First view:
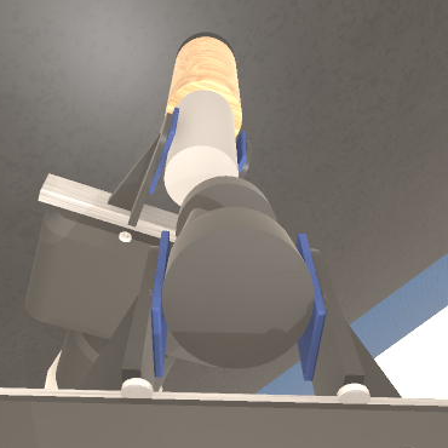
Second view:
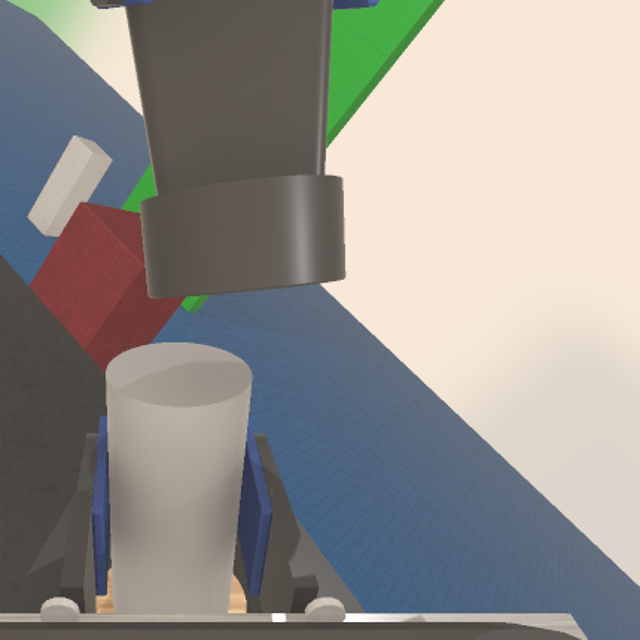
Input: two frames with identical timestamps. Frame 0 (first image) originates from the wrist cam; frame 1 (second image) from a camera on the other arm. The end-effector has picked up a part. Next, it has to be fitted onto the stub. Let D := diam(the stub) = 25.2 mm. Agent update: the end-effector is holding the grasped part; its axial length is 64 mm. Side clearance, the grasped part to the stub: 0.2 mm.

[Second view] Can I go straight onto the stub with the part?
No. Swing the part's tail end 8 degrees to the right and 17 degrees toward the viewer, pivoting on its leading end. Move the part 0.0099 m to the left and 0.0023 m away from the viewer. Then slide it straight on.
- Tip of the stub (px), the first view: (201, 180)
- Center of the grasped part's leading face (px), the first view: (225, 222)
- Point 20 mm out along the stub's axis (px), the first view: (200, 211)
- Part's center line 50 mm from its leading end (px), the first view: (233, 276)
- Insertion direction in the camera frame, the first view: [0.02, -0.57, 0.82]
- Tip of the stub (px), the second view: (178, 371)
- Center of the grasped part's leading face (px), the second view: (244, 288)
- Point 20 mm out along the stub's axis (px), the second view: (182, 256)
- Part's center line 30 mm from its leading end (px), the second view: (231, 77)
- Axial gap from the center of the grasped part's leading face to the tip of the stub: 0.0160 m
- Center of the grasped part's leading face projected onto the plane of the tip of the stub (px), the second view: (236, 380)
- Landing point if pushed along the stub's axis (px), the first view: (224, 197)
